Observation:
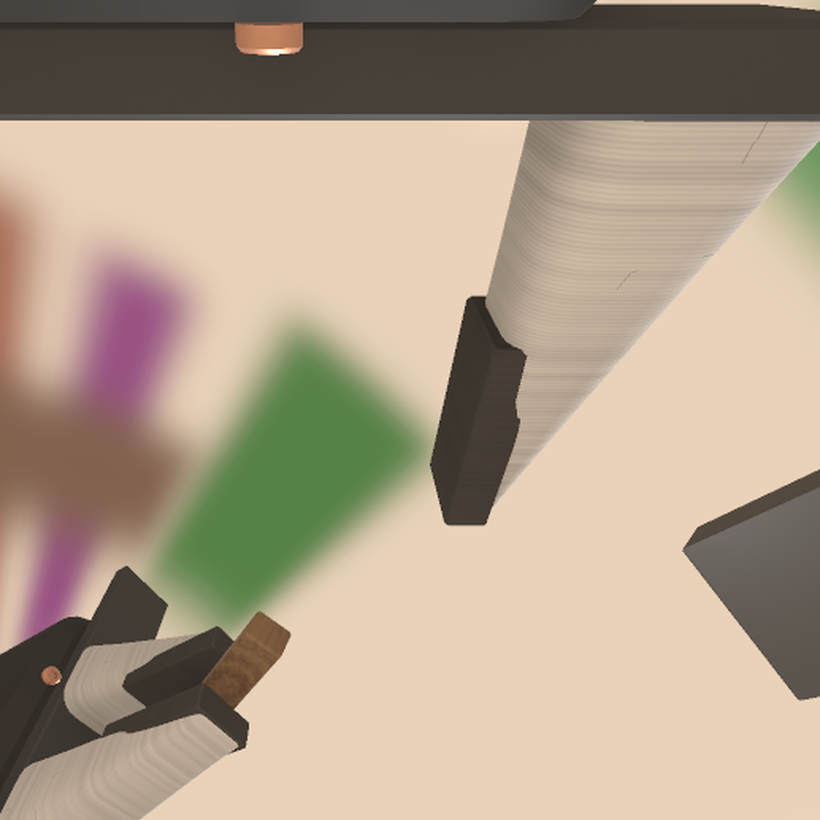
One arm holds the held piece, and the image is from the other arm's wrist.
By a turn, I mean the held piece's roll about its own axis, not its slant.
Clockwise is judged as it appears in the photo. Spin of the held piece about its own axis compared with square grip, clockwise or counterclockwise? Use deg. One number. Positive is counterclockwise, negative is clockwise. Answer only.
-15
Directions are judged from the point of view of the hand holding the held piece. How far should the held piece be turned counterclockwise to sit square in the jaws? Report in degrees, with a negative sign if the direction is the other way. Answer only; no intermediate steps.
-15
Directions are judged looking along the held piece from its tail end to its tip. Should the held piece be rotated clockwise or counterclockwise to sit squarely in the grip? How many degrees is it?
Clockwise, 15°
